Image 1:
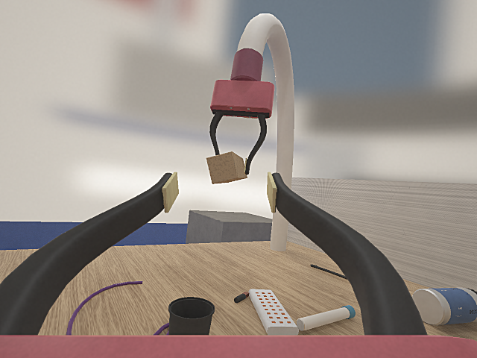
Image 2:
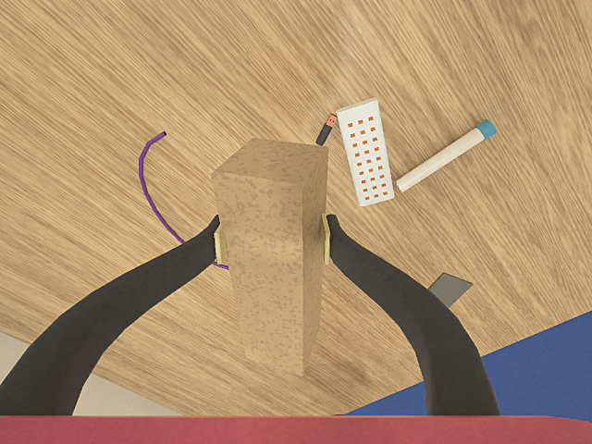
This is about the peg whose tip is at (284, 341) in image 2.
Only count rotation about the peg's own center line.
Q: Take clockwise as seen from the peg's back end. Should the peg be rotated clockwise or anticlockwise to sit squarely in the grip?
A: anticlockwise

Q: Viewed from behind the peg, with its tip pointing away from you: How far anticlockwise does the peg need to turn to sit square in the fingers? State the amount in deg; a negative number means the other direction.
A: 19

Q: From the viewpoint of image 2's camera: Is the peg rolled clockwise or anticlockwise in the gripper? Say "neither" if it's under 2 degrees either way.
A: clockwise

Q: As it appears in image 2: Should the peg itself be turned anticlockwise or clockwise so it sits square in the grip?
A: anticlockwise

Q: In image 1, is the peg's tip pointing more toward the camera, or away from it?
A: toward
